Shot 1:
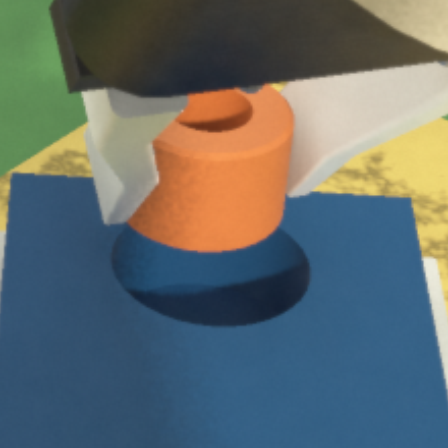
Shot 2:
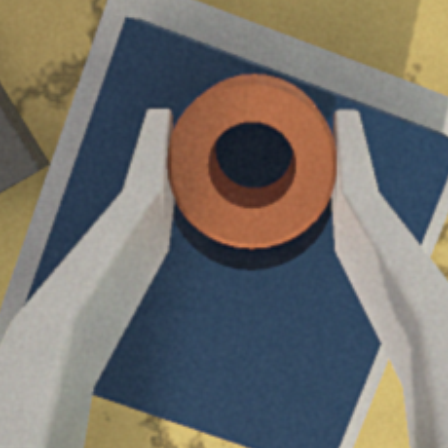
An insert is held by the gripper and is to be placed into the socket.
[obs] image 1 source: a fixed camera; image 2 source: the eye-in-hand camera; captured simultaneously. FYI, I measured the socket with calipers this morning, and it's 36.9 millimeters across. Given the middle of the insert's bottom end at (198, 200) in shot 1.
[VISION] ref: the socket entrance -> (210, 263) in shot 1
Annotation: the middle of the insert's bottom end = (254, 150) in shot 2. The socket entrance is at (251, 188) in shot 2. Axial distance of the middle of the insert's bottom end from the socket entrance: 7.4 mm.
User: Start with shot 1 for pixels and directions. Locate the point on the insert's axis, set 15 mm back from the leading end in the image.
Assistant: (206, 133)
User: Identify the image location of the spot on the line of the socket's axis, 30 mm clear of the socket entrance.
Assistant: (226, 126)
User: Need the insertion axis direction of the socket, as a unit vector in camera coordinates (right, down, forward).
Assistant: [-0.07, 0.89, 0.45]
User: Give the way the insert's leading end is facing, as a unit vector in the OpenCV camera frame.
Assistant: [-0.07, 0.89, 0.45]
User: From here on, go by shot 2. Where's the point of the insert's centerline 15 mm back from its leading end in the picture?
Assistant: (252, 160)
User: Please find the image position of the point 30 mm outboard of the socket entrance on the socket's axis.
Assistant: (247, 219)
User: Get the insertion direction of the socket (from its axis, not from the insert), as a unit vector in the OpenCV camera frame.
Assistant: [-0.03, -0.12, 0.99]
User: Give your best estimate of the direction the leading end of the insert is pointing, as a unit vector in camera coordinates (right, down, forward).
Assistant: [-0.03, -0.12, 0.99]
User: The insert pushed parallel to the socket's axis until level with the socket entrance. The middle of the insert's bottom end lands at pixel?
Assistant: (254, 145)
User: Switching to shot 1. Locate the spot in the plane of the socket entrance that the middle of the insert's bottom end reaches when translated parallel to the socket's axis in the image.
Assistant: (195, 233)
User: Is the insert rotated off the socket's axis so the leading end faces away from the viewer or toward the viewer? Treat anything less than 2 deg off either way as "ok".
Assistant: ok
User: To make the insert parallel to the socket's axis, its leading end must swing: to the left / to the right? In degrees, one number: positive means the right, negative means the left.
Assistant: 0.0
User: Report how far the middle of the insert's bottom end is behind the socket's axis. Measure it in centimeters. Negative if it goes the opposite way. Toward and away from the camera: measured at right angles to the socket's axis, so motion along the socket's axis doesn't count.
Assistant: 0.90
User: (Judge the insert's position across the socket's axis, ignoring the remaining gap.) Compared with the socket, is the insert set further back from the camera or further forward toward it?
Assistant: Further back
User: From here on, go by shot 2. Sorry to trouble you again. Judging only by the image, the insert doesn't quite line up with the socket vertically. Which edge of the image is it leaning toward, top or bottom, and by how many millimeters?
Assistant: Top, 9.6 mm
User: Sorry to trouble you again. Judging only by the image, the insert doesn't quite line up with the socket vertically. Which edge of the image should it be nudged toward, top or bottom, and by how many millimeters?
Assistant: Bottom, 9.6 mm
